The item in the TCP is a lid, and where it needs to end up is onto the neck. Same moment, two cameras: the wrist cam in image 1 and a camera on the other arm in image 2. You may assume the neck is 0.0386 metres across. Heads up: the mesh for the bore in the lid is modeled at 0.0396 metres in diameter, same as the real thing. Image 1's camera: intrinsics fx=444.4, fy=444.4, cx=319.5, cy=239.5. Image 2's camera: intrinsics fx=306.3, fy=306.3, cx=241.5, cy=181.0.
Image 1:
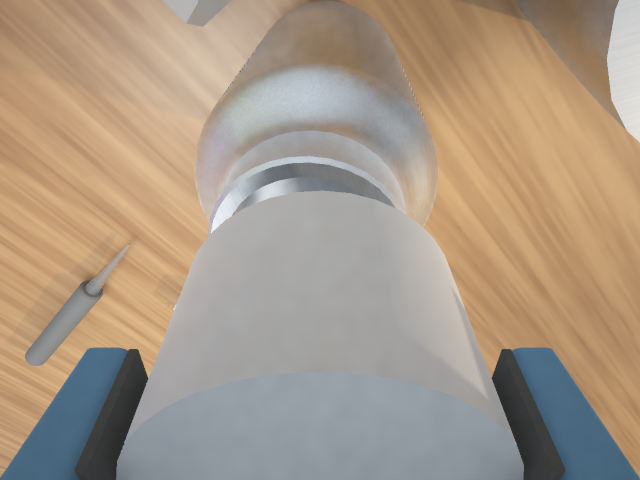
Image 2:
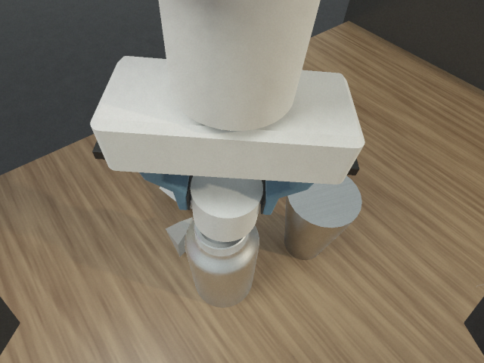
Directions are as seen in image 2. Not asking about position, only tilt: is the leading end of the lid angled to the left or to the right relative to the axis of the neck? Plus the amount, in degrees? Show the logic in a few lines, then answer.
Leading end at (225, 212)
20 mm back along its center line: (226, 195)
If it were straight, that would be at (225, 195)
The difference has a component of 1.4 px to the right
At about 1.65 px/mm, that's 1.4 / 1.65 = 0.8 mm
Its rear end leans asin(0.8 / 20) = 2° that way, so its leading end points to the left
So: left, 2°
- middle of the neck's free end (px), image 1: (308, 252)
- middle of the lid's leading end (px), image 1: (320, 304)
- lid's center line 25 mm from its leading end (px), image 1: (320, 454)
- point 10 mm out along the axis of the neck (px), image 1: (304, 287)
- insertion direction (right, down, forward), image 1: [0.04, -0.58, 0.82]
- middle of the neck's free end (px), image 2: (221, 223)
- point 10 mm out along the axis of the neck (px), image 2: (221, 216)
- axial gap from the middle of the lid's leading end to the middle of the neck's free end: 14.4 mm
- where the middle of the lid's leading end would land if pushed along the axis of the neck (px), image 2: (225, 223)
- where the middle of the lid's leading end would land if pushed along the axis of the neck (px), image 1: (323, 251)
